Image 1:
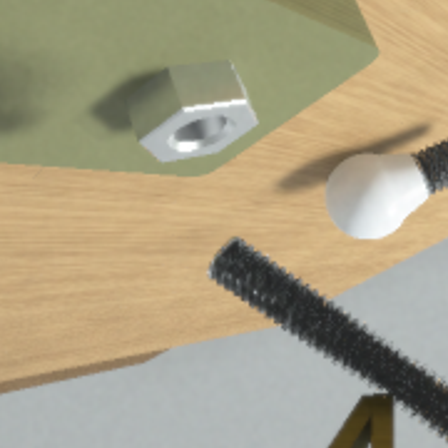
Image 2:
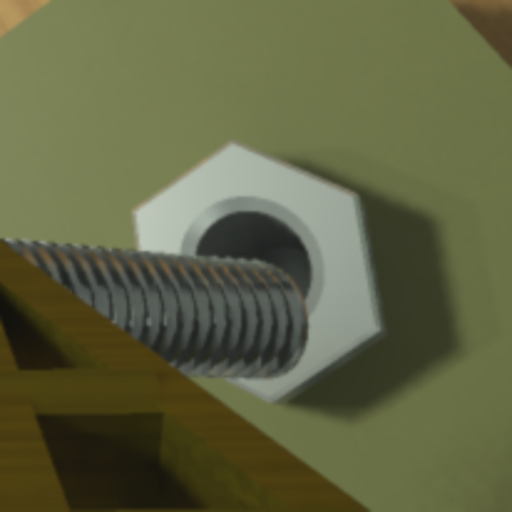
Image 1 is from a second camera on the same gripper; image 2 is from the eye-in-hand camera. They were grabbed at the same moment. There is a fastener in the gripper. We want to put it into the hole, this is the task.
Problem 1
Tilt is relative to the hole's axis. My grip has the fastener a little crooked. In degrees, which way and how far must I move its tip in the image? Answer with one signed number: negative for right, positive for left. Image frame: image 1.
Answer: -33°

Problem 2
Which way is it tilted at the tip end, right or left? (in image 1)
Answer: left

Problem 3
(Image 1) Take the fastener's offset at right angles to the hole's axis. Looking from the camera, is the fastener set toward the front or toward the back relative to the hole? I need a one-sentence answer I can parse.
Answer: It is set toward the front.

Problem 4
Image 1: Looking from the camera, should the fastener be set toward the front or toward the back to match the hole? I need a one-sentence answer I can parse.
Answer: It should be set toward the back.

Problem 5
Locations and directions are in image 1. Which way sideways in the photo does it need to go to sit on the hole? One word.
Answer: right
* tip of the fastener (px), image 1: (222, 256)
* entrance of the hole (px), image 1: (202, 133)
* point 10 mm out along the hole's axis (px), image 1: (221, 185)
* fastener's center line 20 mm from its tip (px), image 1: (329, 329)
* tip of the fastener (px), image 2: (264, 320)
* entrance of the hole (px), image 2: (250, 266)
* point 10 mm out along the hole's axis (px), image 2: (234, 254)
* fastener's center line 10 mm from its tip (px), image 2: (162, 313)
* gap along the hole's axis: 22.7 mm
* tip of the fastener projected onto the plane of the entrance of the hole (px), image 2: (296, 337)
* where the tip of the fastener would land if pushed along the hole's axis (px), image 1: (176, 128)

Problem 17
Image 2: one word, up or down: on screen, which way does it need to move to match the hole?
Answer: up

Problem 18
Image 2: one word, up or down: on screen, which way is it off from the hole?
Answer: down
